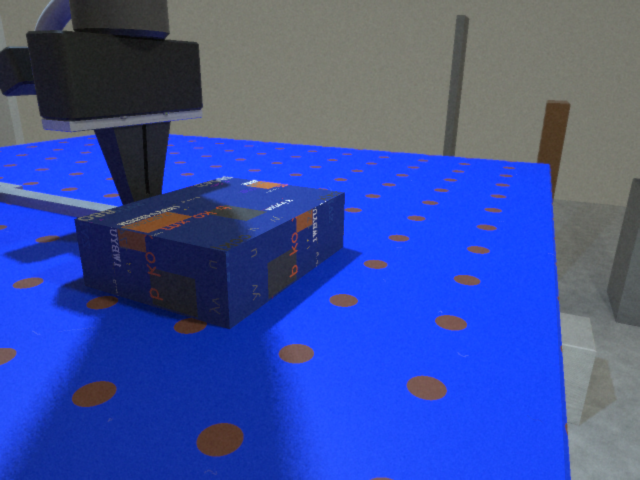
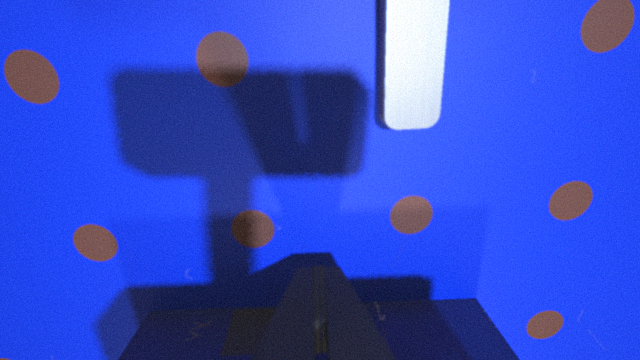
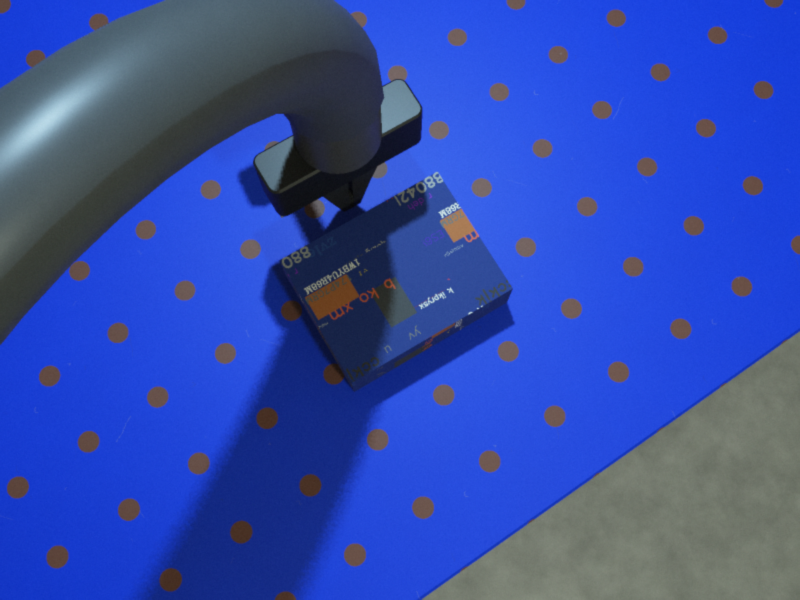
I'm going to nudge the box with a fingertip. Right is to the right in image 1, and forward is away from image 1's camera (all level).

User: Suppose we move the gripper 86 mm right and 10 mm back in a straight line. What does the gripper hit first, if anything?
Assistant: The box
